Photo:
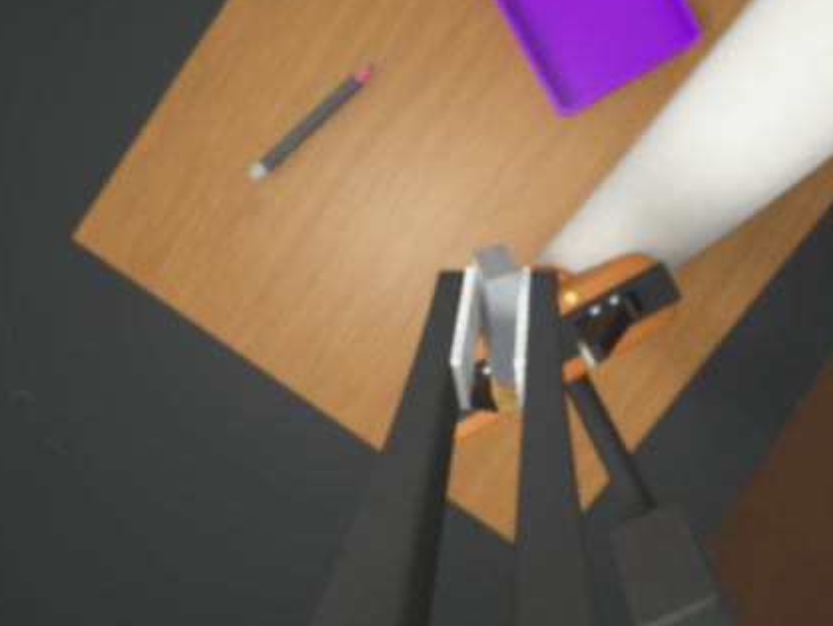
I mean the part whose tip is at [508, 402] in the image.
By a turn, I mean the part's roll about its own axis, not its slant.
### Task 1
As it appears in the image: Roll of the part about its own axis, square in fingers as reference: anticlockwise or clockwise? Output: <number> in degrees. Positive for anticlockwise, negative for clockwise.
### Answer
23
